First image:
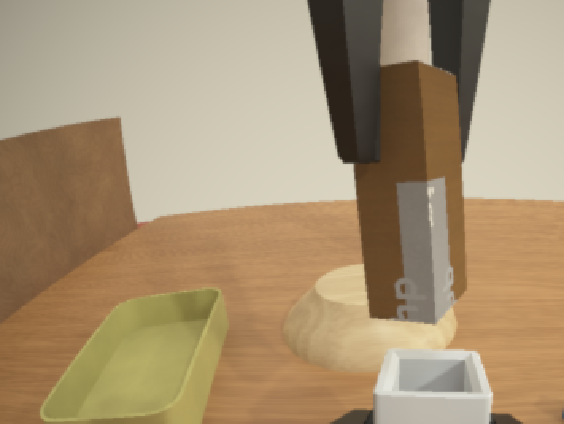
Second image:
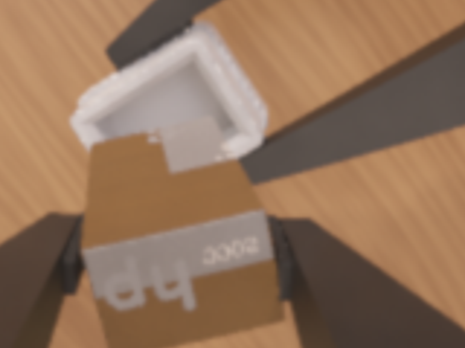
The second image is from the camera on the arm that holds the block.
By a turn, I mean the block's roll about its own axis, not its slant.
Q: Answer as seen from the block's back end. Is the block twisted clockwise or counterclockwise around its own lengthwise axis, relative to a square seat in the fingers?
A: counterclockwise

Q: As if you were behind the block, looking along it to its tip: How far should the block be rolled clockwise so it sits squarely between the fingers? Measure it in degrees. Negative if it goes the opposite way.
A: 13

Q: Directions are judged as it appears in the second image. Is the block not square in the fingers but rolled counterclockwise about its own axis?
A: yes

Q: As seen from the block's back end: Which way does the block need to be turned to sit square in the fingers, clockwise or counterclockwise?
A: clockwise
